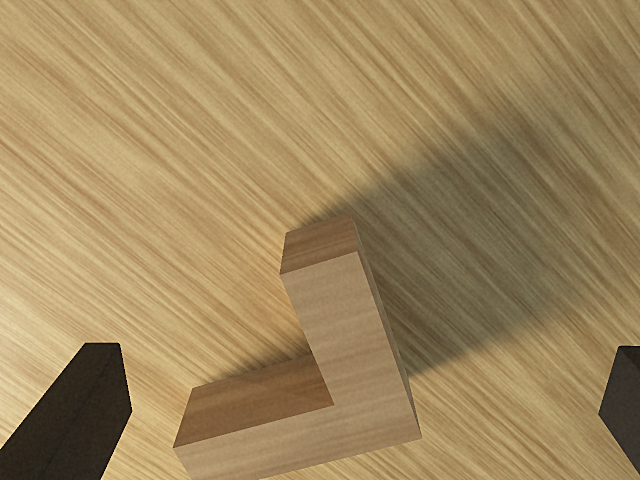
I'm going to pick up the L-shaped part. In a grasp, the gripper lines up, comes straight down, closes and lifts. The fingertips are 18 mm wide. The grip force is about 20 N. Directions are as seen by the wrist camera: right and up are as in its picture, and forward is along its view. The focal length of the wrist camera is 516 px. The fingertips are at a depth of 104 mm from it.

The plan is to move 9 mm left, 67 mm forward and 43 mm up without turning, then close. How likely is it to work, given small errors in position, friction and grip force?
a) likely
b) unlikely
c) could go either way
b
